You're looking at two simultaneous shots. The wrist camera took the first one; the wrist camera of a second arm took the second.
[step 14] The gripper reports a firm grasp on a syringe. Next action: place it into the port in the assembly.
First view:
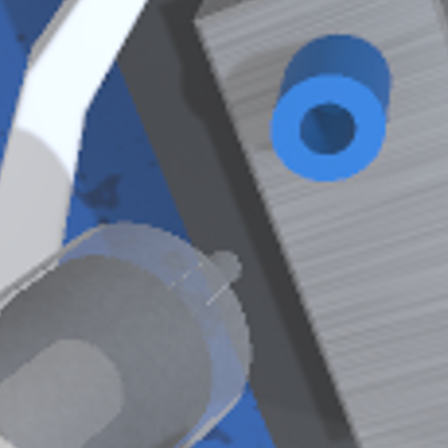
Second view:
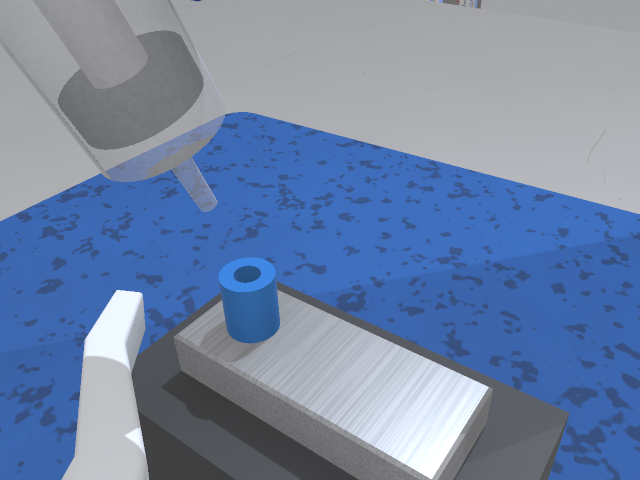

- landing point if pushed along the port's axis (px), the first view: (249, 181)
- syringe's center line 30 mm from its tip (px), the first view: (60, 399)
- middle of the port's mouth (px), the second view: (247, 274)
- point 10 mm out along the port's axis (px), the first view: (320, 164)
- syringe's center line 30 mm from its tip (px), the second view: (106, 48)

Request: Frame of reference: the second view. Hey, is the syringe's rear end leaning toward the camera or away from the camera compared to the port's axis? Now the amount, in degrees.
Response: toward, 8 deg
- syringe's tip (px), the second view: (209, 205)

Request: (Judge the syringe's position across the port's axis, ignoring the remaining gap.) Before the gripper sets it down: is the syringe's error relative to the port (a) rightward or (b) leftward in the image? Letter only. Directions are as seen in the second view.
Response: b

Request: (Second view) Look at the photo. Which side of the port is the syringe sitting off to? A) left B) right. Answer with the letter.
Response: A

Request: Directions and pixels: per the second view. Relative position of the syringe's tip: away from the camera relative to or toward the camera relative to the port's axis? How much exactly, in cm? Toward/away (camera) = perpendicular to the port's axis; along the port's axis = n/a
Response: toward, 0.82 cm

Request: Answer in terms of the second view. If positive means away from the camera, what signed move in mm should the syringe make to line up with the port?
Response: +8.2 mm
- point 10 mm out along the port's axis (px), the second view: (241, 232)

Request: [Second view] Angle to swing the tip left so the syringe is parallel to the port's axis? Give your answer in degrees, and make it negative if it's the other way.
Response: +19

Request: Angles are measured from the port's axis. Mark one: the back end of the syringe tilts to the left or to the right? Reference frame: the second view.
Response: left
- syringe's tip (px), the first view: (226, 265)
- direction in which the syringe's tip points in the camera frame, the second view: [0.32, 0.65, 0.69]
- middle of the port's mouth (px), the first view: (327, 129)
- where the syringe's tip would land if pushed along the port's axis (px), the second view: (224, 303)
